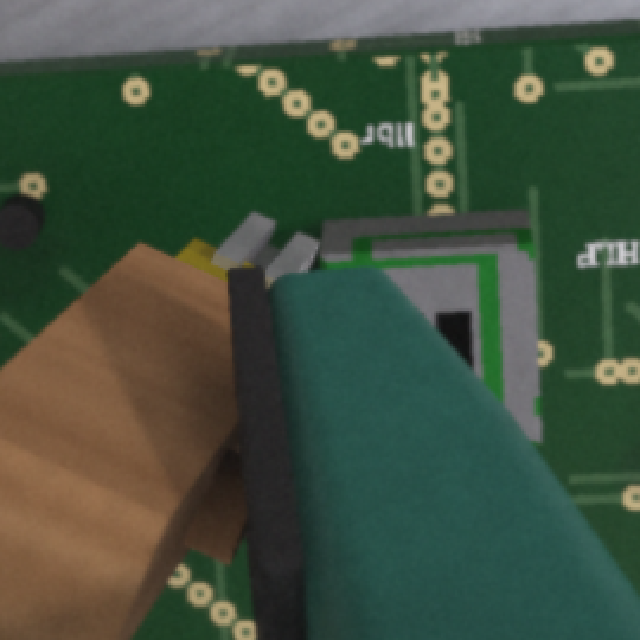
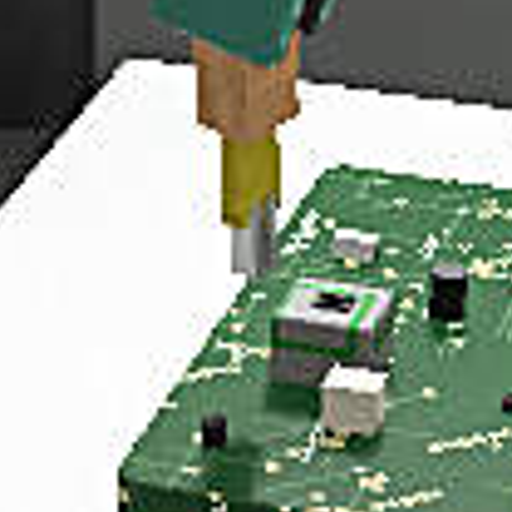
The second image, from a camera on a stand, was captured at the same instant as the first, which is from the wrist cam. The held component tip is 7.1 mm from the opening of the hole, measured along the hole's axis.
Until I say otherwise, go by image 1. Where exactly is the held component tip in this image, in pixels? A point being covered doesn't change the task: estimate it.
(273, 258)

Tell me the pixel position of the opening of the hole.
(431, 351)

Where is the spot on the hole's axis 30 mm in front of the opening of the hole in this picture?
(436, 526)

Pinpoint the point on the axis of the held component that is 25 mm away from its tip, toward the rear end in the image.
(178, 371)

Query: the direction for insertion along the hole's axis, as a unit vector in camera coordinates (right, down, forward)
[0.14, -0.29, 0.95]

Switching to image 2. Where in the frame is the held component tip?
(254, 270)

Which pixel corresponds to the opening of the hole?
(334, 302)

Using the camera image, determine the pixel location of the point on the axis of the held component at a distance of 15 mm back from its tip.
(249, 167)

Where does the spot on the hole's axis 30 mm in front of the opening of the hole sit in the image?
(346, 85)

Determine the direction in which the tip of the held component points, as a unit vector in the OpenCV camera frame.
[0.09, 0.85, 0.53]

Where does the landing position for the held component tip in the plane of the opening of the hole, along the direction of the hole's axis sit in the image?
(251, 320)

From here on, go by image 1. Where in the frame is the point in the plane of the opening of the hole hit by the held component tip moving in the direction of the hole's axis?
(279, 228)

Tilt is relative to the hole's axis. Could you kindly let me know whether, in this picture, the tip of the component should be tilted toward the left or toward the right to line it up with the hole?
The tip should be tilted toward the left.

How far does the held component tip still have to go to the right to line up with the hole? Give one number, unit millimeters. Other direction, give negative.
10.1

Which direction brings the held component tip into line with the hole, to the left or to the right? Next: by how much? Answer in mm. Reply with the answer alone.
10.1 mm right

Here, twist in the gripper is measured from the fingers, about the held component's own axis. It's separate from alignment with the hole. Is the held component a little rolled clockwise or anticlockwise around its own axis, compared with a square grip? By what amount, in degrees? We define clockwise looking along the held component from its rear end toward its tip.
27 deg clockwise

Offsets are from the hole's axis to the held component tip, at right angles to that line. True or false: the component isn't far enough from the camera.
True

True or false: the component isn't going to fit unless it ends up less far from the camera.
False

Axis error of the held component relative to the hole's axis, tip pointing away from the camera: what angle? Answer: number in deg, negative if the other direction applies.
1

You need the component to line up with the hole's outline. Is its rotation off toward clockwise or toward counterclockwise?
It's off toward clockwise.

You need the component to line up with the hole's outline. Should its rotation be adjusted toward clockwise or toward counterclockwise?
It should be adjusted toward counterclockwise.

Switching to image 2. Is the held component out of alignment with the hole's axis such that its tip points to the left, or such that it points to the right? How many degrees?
4 deg right

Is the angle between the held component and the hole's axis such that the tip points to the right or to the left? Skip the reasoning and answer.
Right

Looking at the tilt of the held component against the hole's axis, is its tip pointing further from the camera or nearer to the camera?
Further

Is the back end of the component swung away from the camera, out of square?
No
